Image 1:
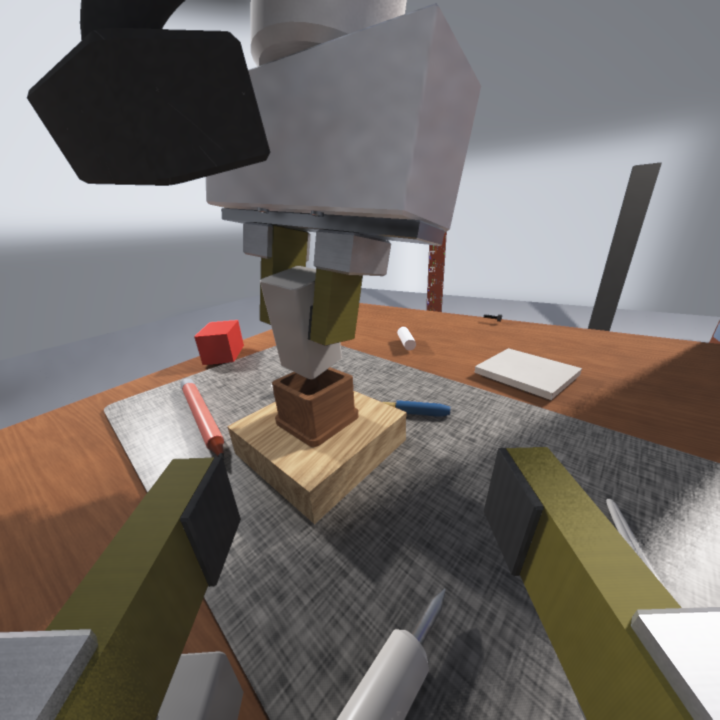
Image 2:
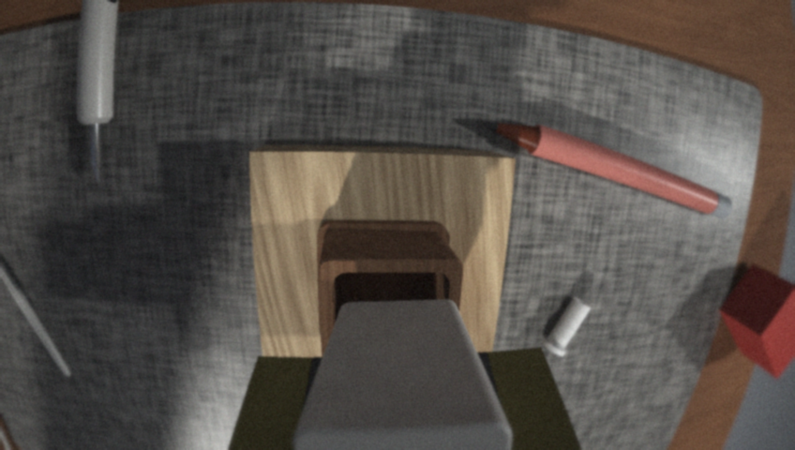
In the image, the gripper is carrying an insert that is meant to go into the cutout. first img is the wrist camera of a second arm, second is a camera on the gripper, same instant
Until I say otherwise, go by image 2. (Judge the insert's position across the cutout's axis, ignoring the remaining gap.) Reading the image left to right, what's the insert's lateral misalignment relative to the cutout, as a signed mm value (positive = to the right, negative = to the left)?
+0.8 mm

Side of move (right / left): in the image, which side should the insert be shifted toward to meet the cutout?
Left

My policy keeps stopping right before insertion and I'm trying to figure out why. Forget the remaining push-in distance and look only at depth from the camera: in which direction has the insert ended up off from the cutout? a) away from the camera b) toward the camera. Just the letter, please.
a

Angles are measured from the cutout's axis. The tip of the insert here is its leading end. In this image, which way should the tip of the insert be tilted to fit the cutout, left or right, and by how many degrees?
Left, 4 degrees

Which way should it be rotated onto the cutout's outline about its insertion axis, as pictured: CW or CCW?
CW

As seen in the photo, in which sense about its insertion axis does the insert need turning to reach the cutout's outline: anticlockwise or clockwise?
clockwise

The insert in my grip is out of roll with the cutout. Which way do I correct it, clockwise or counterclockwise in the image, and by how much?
Clockwise, by 4°.

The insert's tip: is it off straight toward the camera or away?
Away, by 9°.
